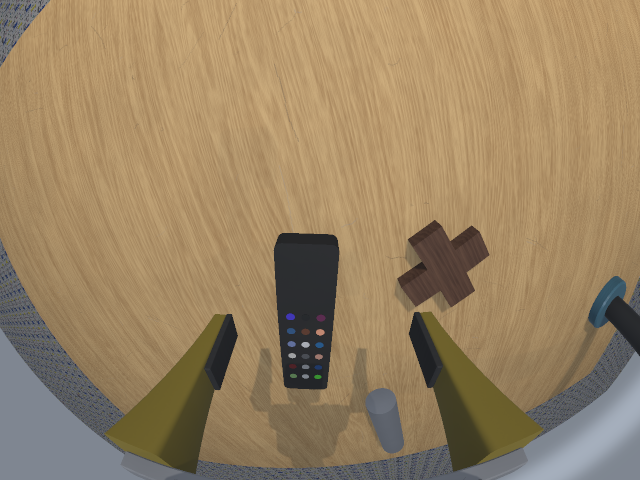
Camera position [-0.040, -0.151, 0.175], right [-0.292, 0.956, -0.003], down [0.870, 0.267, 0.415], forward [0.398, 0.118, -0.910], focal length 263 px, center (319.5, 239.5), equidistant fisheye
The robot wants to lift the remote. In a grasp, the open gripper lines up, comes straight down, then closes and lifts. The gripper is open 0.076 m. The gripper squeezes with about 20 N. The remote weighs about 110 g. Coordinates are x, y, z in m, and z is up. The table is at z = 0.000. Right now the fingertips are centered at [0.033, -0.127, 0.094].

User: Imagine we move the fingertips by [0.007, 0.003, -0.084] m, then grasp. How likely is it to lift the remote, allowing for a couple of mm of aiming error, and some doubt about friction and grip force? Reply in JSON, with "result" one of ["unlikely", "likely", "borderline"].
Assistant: {"result": "likely"}

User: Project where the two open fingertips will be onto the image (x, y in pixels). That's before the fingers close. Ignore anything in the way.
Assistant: [269, 252] and [375, 251]

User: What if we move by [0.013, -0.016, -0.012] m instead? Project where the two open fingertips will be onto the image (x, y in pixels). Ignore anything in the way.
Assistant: [208, 316] and [362, 319]

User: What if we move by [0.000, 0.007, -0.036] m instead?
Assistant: [265, 284] and [404, 281]

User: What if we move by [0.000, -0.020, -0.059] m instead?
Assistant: [231, 251] and [354, 250]

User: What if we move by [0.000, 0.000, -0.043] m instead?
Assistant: [255, 273] and [389, 272]
